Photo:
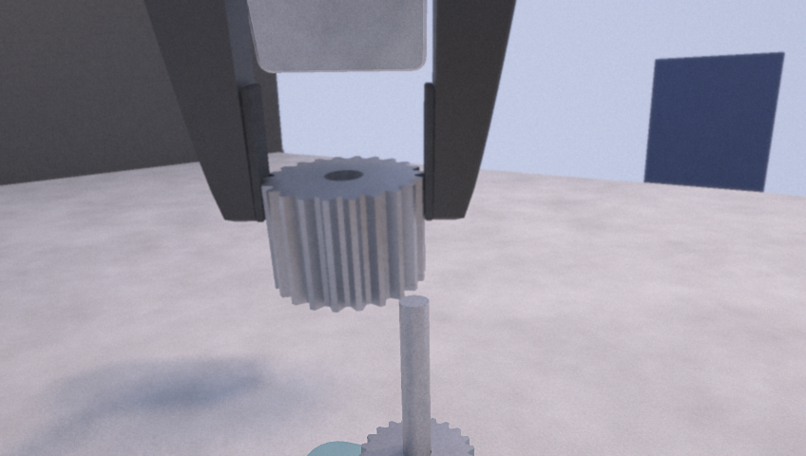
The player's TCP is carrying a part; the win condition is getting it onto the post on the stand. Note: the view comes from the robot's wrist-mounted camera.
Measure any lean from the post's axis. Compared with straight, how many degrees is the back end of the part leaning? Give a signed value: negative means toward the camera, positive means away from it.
-7.1°

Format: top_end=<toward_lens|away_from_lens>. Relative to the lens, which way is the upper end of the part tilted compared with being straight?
top_end=toward_lens

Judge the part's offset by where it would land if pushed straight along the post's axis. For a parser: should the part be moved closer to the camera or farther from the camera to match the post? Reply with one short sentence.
It should be moved farther from the camera.

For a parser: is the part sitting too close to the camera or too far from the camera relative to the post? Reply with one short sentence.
It is too close to the camera.

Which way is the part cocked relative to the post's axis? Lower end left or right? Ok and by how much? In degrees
0.7° right

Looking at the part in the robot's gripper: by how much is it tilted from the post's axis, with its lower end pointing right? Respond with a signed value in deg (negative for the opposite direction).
0.7

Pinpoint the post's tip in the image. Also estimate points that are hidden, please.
(413, 300)

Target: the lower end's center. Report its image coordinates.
(351, 273)

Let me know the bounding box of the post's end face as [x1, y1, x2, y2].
[398, 295, 428, 306]

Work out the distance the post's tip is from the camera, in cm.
13.2 cm

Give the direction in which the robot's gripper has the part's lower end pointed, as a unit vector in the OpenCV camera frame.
[0.03, 0.93, 0.37]

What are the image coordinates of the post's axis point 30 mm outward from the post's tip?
(411, 182)

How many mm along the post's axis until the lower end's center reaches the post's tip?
14 mm

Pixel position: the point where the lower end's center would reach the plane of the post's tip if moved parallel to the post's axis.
(354, 333)
